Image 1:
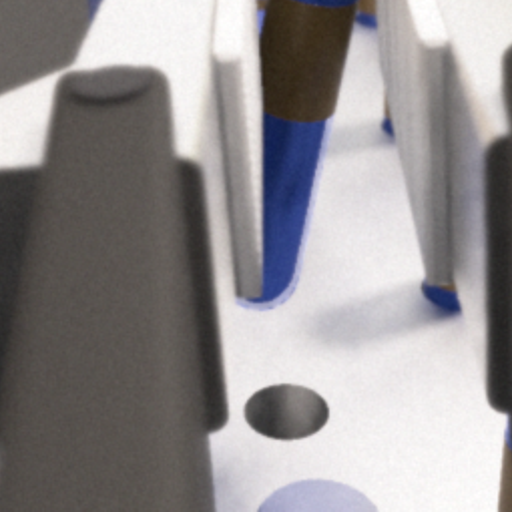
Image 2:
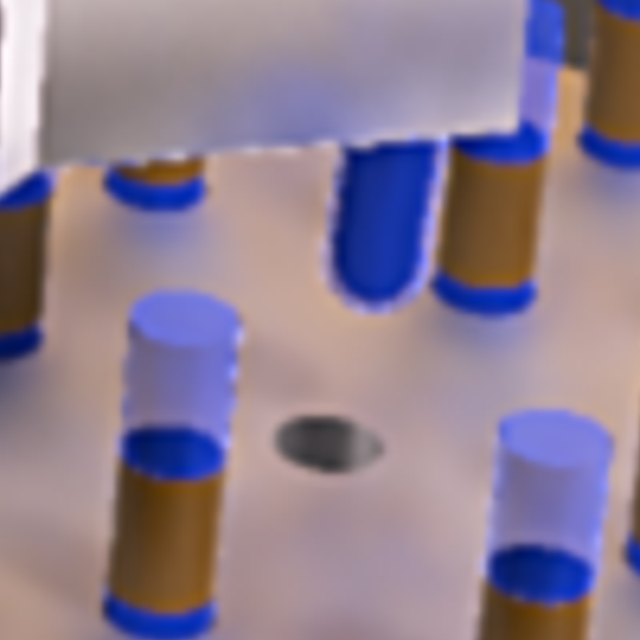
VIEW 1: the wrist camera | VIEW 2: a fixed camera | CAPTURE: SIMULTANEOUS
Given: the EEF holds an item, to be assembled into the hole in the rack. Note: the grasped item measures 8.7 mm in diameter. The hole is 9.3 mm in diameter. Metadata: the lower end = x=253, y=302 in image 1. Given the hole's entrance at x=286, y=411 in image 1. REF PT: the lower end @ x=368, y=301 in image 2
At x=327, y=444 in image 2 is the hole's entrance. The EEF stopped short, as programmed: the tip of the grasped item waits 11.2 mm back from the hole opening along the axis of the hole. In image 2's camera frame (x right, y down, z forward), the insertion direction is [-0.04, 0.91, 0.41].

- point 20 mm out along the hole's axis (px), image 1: x=288, y=251
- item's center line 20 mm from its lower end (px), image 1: x=285, y=140
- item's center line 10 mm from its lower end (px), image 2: x=383, y=207
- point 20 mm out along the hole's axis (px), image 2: x=347, y=234
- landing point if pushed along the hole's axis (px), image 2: x=357, y=418
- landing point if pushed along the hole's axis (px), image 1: x=253, y=388

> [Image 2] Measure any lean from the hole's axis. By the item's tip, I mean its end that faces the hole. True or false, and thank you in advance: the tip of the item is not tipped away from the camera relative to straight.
False

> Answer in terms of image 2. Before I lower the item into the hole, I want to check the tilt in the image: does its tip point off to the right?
No

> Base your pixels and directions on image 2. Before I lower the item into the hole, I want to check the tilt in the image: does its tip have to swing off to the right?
Yes

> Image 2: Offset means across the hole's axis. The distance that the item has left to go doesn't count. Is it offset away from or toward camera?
Away

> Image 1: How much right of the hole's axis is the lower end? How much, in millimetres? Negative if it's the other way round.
-4

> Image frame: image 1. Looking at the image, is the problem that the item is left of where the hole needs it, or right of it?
It's left of it.
